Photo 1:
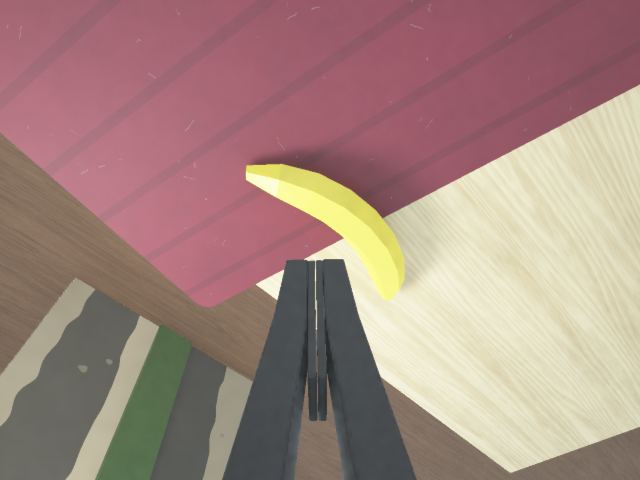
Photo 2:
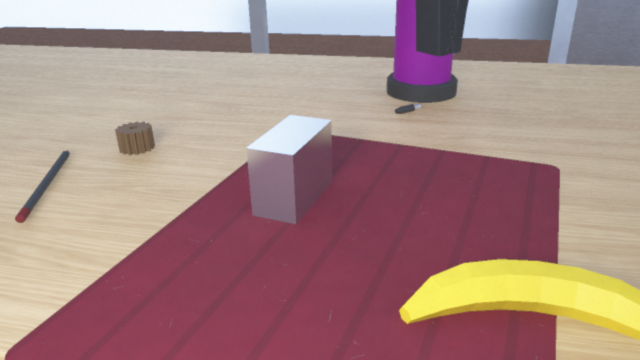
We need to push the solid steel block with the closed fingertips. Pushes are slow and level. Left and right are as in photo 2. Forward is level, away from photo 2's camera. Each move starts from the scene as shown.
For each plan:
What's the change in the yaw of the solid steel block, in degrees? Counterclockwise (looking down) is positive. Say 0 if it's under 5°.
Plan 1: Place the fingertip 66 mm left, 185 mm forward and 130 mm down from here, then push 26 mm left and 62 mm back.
18
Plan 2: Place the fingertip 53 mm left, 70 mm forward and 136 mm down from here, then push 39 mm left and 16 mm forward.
-35
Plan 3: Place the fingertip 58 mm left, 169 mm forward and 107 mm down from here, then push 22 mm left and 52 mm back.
0
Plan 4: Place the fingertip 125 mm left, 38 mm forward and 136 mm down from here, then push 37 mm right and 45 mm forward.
9
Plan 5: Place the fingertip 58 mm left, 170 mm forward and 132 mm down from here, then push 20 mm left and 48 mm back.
0
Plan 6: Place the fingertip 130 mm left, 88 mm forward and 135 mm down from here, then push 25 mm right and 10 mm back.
28
